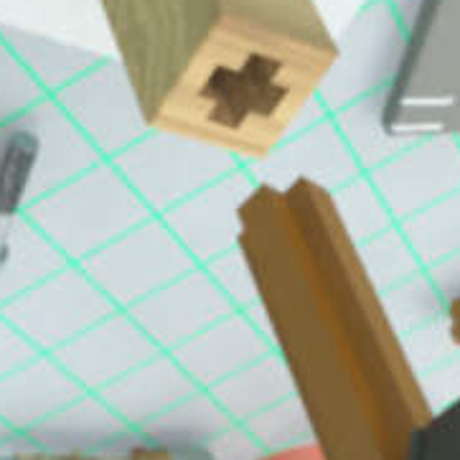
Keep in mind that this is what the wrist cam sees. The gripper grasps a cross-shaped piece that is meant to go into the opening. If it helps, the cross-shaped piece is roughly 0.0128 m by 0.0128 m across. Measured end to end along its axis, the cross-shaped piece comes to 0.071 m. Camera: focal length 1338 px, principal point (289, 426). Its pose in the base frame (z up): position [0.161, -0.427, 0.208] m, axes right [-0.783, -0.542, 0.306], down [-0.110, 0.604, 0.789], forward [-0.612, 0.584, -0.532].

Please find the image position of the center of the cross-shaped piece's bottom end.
(282, 214)

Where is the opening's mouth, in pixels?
(244, 91)

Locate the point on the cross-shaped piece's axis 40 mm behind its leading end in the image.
(383, 447)

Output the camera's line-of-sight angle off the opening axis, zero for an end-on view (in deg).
44°

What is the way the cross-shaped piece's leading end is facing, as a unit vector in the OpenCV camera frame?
[-0.30, -0.77, 0.56]

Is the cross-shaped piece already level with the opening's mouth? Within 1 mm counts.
No

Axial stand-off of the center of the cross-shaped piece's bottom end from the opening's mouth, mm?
26.1 mm

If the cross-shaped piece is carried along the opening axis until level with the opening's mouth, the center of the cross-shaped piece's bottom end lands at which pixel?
(227, 86)

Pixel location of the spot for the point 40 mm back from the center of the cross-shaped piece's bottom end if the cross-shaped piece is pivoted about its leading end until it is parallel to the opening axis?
(384, 454)

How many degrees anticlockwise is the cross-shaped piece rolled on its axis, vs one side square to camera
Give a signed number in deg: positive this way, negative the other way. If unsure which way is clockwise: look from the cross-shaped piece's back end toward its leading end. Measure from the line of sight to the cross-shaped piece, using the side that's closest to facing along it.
27

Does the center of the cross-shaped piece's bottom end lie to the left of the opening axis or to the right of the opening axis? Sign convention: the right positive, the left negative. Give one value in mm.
-1.9

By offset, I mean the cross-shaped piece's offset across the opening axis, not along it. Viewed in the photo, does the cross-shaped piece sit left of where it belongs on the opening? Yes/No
Yes

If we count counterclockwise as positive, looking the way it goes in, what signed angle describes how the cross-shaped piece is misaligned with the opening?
-12°

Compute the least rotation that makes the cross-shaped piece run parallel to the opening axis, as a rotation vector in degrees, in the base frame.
[-1, -2, 0]

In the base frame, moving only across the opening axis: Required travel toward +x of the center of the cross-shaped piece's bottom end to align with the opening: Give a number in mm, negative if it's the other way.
-3.1

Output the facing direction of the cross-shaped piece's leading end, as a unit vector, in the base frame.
[-0.03, 0.03, -1.00]

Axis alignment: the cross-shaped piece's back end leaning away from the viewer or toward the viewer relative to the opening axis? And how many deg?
Toward, 2°

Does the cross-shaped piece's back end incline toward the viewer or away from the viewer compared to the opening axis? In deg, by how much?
Toward, 2°

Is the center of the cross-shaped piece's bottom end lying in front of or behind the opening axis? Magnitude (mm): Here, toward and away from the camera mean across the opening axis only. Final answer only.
In front, 2.4 mm

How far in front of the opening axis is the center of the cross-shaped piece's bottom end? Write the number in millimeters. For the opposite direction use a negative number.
2.4

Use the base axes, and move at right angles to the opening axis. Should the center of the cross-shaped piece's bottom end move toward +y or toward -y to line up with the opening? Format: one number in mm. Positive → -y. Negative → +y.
0.0
